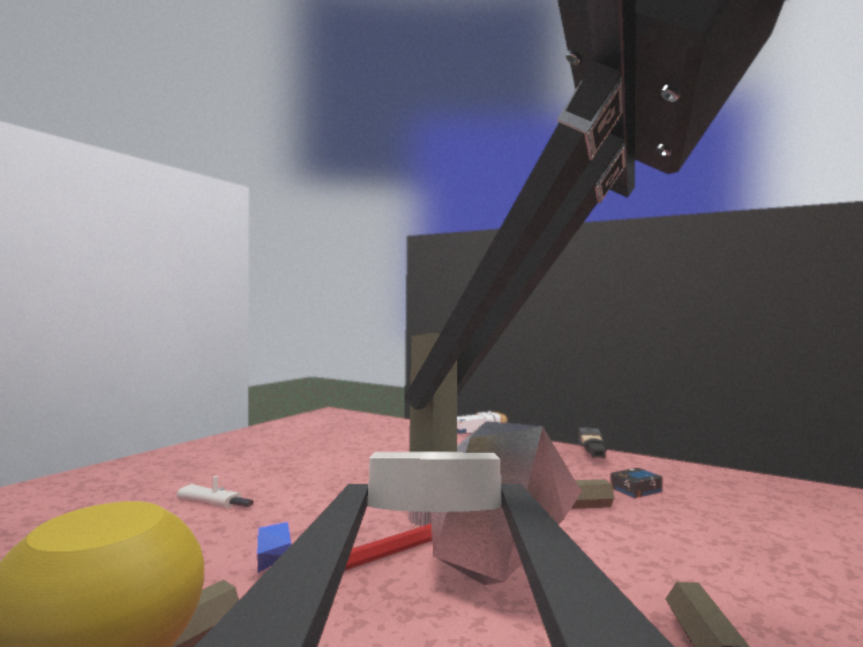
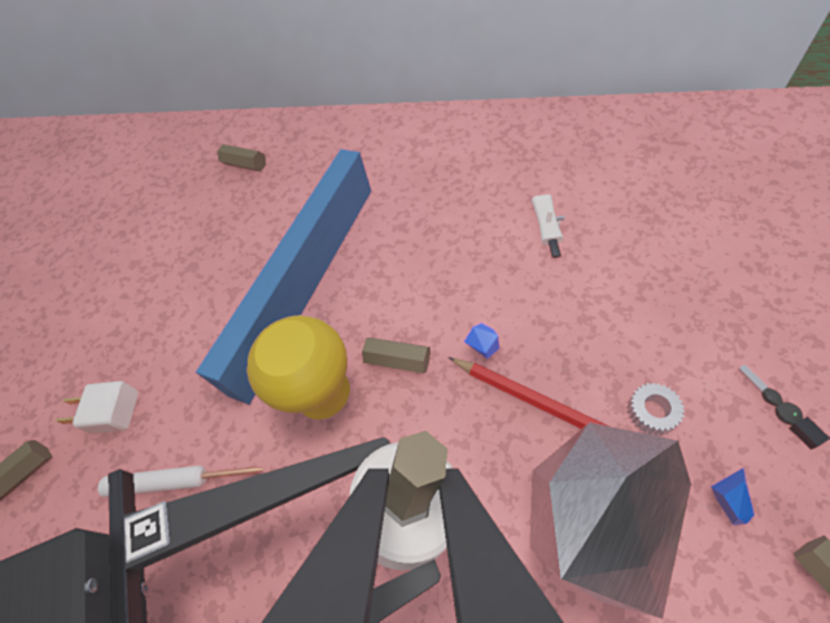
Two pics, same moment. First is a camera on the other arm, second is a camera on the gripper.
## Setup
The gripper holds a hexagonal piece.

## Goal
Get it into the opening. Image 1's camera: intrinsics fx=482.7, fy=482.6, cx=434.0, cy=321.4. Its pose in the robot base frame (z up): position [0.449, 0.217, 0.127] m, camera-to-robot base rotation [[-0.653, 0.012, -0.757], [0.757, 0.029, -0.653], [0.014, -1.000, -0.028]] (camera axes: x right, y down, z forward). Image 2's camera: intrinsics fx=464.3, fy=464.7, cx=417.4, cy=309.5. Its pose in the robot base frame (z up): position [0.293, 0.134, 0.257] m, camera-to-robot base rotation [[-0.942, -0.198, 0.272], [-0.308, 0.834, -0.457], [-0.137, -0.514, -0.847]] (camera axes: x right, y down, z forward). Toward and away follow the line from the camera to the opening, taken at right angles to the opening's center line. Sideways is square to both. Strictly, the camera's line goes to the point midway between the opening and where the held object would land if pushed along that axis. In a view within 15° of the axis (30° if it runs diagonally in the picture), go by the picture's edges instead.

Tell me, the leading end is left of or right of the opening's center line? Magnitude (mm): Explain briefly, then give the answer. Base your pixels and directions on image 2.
Leading end at (406, 495), opening at (406, 497)
Gap along the axis ≈ 0.2 mm
Pushed straight in, it lands at (406, 495)
Its miss has a component of 1.2 px left
Scale that way ≈ 2.77 px/mm
Offset = 1.2 / 2.77 = 0.4 mm
Answer: left, 0.4 mm
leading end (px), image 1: (433, 452)
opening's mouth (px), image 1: (435, 452)
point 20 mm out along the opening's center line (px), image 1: (435, 391)
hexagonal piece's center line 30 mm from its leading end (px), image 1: (434, 362)
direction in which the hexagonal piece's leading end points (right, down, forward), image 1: [-0.01, 0.96, -0.27]
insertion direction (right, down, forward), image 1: [-0.01, 0.96, -0.27]
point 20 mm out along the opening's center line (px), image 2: (414, 479)
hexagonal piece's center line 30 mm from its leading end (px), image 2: (417, 467)
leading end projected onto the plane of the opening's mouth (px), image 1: (433, 452)
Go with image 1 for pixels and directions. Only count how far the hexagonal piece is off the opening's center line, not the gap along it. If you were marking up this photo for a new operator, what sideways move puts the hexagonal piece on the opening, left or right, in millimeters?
Right, 0.7 mm
